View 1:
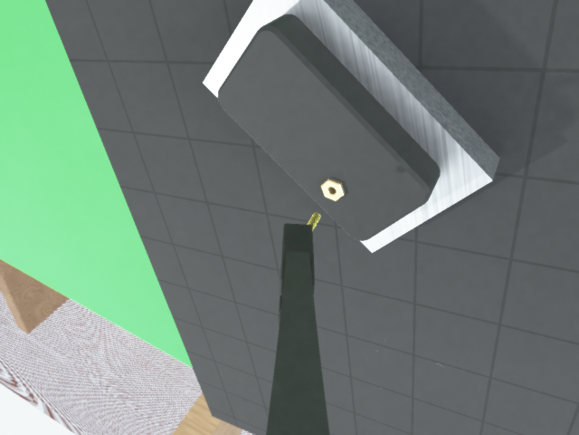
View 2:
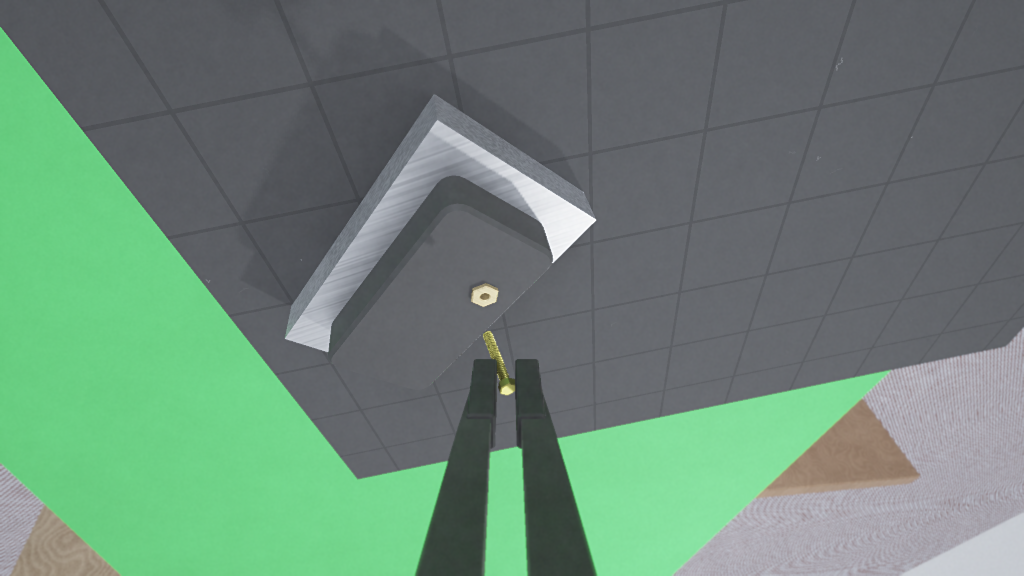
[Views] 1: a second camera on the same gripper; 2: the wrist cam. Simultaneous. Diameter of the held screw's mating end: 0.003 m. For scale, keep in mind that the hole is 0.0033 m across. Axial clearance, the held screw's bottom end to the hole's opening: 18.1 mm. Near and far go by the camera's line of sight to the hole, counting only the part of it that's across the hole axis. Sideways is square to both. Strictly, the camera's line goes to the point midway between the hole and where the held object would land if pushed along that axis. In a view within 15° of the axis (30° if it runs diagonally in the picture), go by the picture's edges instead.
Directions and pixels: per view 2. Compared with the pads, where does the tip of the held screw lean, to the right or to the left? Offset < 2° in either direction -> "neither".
left

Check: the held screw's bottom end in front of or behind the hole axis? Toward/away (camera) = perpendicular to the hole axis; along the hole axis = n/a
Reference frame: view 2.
in front
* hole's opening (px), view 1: [331, 191]
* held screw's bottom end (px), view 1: [317, 215]
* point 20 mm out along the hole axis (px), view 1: [309, 219]
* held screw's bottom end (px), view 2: [487, 334]
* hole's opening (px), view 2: [484, 297]
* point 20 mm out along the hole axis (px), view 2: [492, 342]
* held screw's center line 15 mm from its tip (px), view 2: [501, 371]
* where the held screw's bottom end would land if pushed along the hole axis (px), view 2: [480, 293]
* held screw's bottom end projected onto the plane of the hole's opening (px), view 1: [336, 189]

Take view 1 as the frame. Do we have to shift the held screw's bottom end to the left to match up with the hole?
yes

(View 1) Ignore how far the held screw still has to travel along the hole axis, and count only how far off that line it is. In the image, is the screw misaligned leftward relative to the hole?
No
